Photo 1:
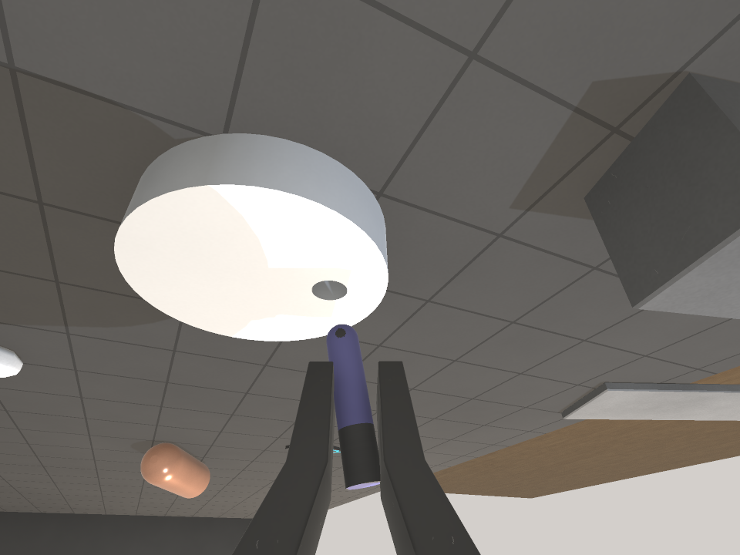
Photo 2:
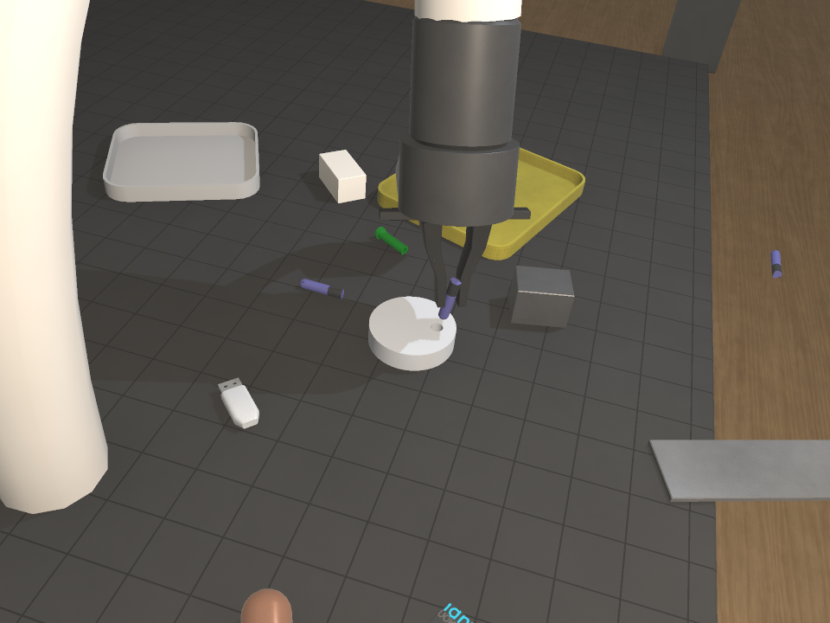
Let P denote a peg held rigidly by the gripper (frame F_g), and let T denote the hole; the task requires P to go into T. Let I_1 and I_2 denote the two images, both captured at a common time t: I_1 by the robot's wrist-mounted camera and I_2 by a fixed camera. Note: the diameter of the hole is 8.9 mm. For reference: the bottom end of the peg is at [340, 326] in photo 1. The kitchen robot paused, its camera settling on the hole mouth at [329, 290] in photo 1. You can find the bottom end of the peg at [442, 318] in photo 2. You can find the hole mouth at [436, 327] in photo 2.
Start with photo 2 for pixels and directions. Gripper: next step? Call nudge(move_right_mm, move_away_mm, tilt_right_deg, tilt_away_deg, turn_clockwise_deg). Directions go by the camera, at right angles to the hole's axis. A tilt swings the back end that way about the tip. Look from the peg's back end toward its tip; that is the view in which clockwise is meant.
nudge(-3.0, 0.2, -9, 0, 0)
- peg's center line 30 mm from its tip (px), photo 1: [360, 459]
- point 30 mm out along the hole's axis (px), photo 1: [324, 410]
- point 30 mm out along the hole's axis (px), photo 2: [441, 294]
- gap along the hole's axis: 9.5 mm
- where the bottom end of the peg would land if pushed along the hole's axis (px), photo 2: [440, 328]
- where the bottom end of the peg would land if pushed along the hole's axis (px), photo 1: [341, 292]
